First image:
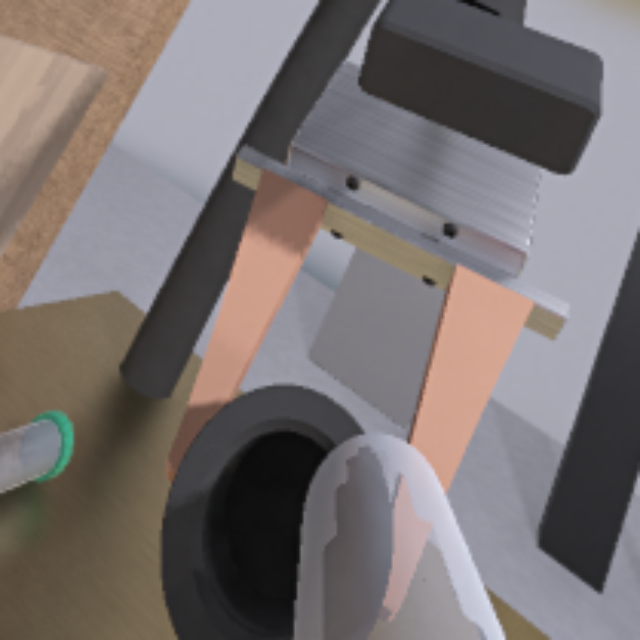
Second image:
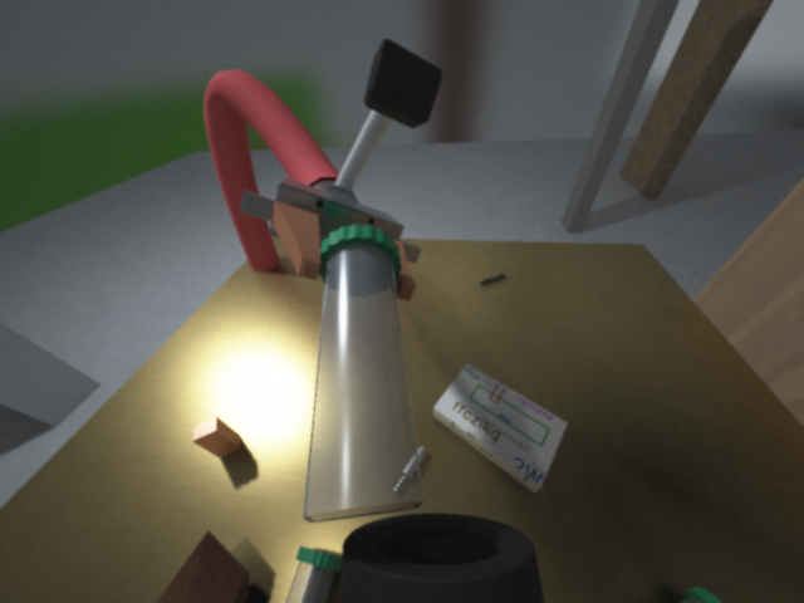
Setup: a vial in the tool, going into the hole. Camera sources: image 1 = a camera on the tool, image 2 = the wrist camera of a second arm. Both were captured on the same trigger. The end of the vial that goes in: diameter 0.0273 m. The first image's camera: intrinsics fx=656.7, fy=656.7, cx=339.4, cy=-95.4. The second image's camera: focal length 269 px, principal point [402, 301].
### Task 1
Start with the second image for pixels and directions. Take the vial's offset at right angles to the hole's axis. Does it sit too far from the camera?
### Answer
No.
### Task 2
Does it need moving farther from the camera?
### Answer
Yes.
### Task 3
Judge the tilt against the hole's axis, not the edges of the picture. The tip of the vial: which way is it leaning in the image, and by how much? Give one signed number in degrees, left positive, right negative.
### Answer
-5°
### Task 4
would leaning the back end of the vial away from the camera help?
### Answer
no
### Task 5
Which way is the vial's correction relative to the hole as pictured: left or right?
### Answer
Right
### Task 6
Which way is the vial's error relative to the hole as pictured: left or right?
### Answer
Left
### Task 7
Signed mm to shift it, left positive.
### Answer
-16.5 mm
